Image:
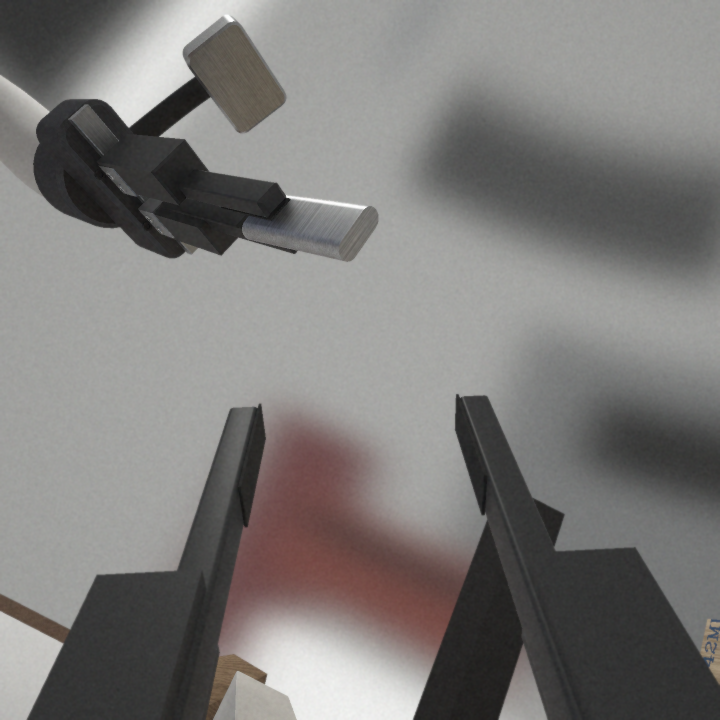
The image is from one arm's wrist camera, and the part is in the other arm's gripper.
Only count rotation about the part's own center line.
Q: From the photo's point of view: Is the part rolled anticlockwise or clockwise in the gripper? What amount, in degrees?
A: anticlockwise, 5°

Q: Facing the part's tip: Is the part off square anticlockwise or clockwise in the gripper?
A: anticlockwise
